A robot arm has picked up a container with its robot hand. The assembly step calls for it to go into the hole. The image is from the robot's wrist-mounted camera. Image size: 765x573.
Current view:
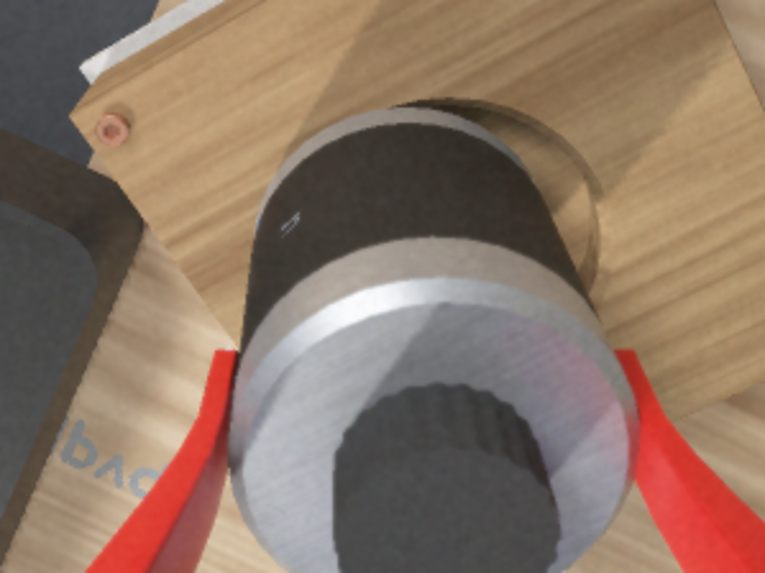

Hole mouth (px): [444, 257]
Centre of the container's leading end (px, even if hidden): [400, 240]
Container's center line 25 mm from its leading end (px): [412, 315]
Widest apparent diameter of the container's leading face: 268 px
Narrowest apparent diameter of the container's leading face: 238 px
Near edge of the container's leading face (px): [385, 116]
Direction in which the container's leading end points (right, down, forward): [-0.04, -0.38, 0.92]
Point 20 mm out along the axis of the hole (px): [453, 316]
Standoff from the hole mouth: 1 mm
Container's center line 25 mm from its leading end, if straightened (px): [406, 315]
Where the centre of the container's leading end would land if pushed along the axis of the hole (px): [400, 237]
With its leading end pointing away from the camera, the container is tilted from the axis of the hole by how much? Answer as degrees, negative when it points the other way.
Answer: 0
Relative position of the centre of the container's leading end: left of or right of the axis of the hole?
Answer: Left
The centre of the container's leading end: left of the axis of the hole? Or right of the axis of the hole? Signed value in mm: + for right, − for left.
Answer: -7
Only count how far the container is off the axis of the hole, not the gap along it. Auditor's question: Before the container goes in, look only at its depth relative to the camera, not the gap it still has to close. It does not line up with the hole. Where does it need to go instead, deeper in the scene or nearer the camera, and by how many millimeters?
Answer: Deeper in the scene, 5 mm
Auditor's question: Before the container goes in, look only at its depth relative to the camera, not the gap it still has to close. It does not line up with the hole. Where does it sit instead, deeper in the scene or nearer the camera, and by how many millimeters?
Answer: Nearer the camera, 5 mm
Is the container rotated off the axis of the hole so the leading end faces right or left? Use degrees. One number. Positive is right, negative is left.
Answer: -2
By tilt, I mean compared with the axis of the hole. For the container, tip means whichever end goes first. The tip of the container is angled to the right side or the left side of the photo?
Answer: It is angled to the left side.
